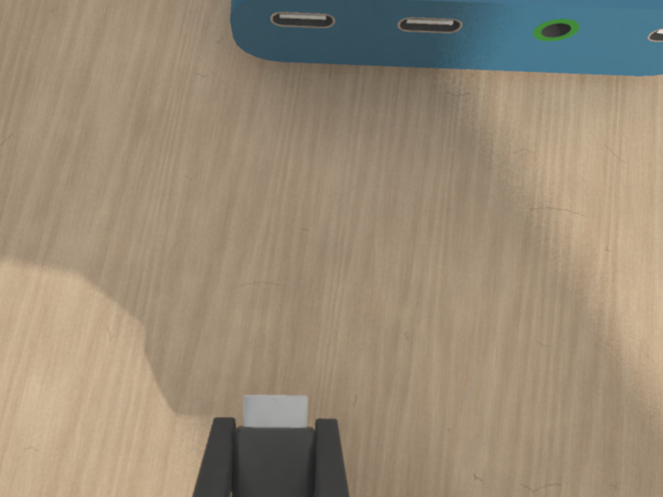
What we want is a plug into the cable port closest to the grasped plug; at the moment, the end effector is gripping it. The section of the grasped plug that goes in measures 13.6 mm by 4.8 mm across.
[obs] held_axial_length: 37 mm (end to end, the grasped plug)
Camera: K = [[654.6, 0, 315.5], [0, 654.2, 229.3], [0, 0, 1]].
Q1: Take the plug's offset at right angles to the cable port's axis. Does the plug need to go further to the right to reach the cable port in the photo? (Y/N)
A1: Y
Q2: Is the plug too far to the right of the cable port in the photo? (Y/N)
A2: N
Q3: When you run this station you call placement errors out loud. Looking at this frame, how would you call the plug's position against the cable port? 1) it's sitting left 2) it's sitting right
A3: 1
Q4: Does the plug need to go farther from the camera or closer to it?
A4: Closer to the camera, by 3.4 mm.
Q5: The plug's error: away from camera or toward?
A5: Away from the camera.
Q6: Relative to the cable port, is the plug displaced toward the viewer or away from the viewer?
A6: Away from the viewer
